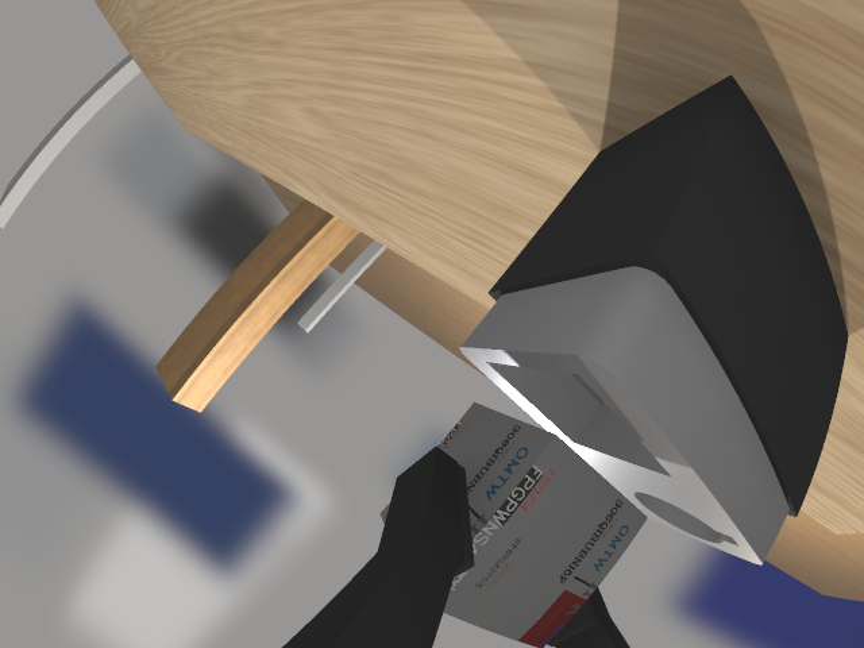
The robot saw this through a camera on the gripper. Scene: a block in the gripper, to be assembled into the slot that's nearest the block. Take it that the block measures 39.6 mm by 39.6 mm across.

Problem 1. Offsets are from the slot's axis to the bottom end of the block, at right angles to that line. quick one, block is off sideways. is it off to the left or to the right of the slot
to the right
